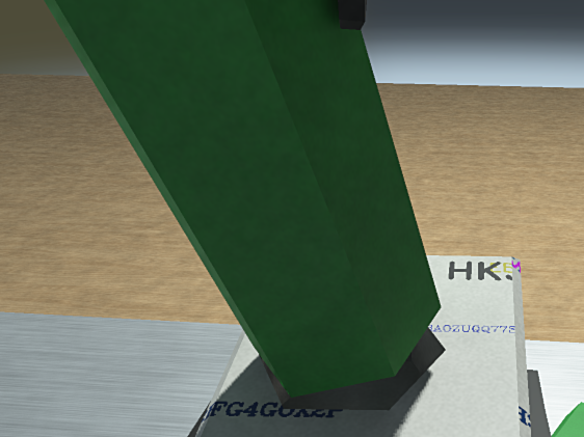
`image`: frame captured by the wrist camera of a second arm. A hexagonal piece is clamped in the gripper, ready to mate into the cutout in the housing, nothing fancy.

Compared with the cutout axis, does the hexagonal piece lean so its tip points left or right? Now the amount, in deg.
11° right

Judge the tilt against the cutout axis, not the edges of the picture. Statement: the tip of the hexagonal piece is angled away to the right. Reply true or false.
true

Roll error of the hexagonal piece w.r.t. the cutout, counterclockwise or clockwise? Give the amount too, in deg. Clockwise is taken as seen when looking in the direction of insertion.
7° counterclockwise

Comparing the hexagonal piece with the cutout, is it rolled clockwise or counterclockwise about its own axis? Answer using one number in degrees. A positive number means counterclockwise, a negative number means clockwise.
7

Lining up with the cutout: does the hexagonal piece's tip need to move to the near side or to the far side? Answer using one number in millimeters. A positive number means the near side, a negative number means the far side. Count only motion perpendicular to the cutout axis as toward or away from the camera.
0

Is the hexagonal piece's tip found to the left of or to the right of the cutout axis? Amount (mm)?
0 mm

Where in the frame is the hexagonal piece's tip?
(346, 327)

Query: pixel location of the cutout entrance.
(350, 348)

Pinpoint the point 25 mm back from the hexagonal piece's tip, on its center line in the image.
(291, 203)

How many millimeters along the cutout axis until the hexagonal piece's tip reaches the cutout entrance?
5 mm

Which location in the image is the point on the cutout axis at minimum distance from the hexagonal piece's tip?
(347, 326)

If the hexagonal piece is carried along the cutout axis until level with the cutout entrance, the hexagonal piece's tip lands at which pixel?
(350, 348)
